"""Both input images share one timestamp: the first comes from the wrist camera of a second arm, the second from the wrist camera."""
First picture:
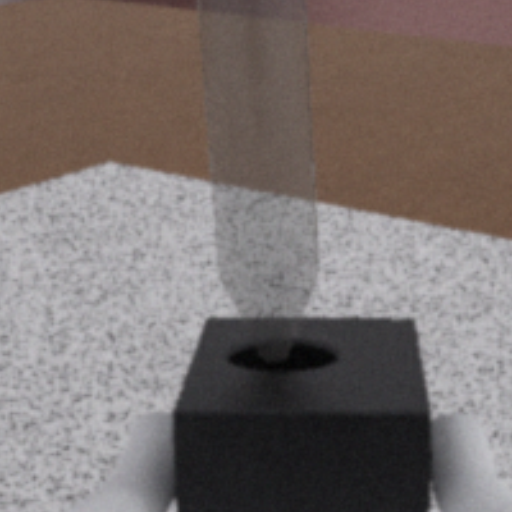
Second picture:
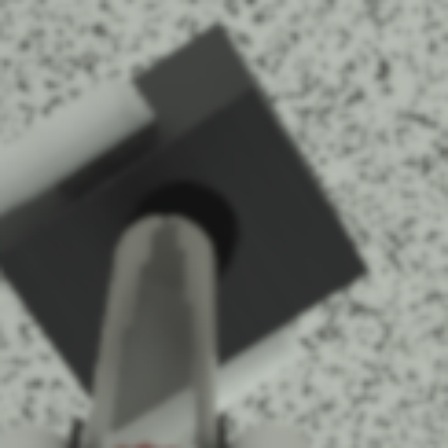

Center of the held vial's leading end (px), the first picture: [274, 356]
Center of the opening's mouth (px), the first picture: [282, 354]
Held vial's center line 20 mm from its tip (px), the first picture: [264, 192]
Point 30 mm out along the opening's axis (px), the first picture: [279, 102]
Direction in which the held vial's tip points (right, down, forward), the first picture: [0.04, 0.92, 0.39]
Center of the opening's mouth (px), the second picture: [182, 237]
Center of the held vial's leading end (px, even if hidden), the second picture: [166, 240]
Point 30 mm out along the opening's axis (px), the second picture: [201, 310]
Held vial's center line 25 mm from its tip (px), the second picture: [161, 300]
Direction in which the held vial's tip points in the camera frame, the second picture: [0.03, -0.36, 0.93]
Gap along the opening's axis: 0.3 mm
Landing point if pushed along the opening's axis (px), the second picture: [166, 240]
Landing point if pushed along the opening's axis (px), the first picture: [274, 358]
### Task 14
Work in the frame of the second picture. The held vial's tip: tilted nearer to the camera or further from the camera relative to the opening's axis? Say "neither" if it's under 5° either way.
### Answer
neither
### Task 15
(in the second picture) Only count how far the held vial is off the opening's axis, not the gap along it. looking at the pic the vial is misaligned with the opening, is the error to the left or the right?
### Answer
to the left
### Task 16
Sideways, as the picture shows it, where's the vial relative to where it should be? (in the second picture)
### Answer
Too far left
